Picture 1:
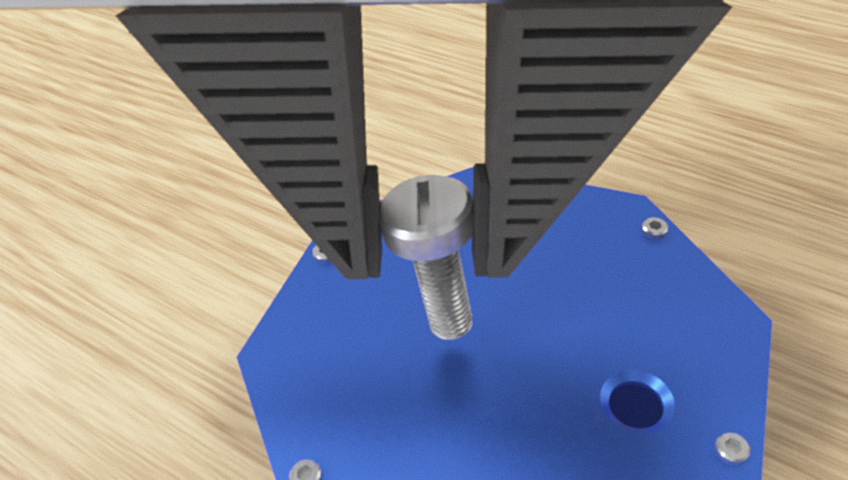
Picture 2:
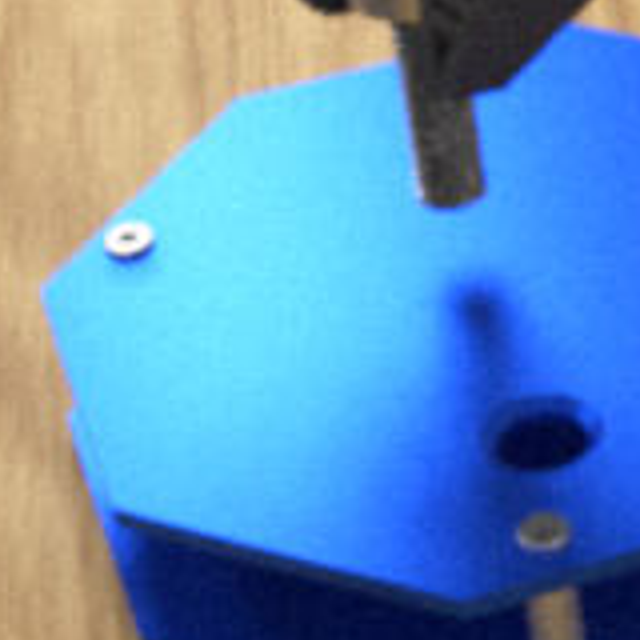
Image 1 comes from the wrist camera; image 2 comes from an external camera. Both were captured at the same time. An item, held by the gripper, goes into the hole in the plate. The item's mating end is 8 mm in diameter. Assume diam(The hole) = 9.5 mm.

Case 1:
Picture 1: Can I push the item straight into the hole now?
No. Swing the item's tail end 6 deg right, pivoting on its bottom. Shift the item 33.9 mm right and 7.7 mm closer to the camera. Then guide it straight in.
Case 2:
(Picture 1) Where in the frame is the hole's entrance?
(637, 400)
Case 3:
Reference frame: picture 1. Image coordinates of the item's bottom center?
(451, 323)
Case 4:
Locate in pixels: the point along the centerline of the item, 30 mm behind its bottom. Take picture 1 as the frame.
(423, 202)
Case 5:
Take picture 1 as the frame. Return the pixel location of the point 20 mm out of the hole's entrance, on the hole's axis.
(655, 333)
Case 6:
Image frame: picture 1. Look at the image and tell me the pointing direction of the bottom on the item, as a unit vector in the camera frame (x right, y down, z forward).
[0.17, 0.71, 0.68]
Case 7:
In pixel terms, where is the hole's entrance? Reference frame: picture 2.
(541, 432)
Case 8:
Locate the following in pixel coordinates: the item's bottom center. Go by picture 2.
(452, 195)
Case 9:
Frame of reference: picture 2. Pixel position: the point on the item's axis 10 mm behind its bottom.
(440, 113)
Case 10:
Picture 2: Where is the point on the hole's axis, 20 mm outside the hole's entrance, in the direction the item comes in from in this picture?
(521, 273)
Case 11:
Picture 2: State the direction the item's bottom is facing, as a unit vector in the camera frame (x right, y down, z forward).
[0.06, 0.89, 0.45]
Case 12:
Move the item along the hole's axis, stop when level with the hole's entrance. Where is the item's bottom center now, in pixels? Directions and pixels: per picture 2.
(459, 245)
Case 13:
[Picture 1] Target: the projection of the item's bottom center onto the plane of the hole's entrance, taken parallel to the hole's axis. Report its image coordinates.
(453, 344)
